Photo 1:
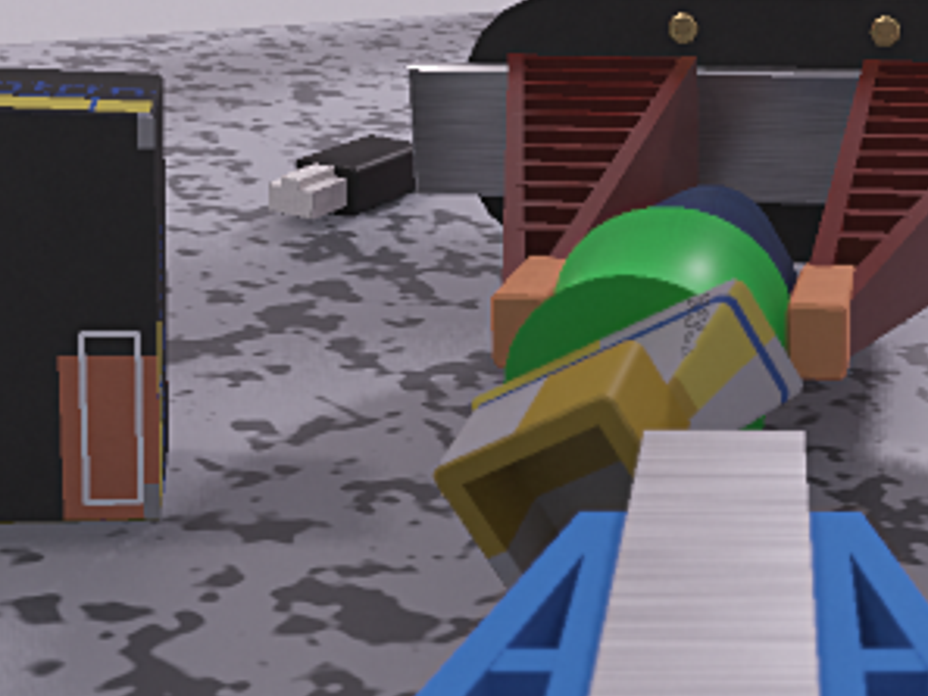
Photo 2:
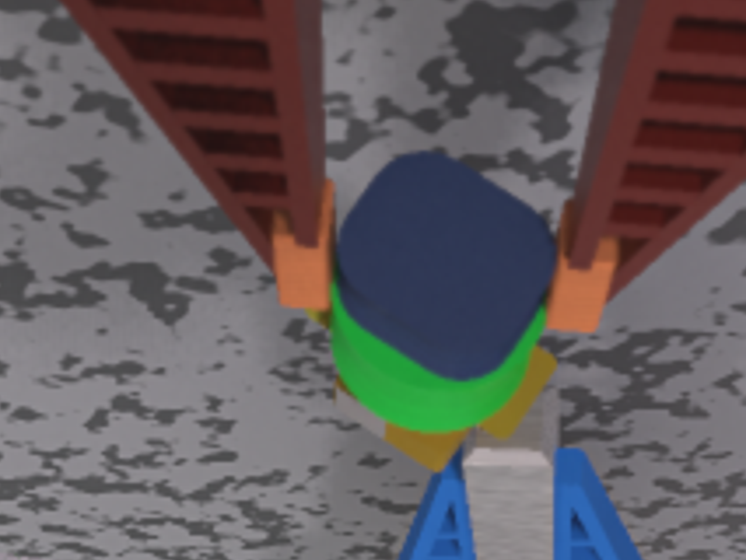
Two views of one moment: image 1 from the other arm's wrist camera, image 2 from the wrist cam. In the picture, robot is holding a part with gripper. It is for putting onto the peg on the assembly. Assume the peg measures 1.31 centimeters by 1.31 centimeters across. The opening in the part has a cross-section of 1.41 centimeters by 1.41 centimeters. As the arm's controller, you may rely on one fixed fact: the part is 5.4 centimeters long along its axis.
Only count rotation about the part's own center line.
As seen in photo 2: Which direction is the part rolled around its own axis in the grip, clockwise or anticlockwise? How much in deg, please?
28 degrees clockwise
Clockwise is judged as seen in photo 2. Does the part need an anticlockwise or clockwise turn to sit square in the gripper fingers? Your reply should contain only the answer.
Anticlockwise
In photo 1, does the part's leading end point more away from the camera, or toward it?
Toward
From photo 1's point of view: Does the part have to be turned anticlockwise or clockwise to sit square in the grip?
Clockwise
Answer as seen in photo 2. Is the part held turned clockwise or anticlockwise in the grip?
Clockwise
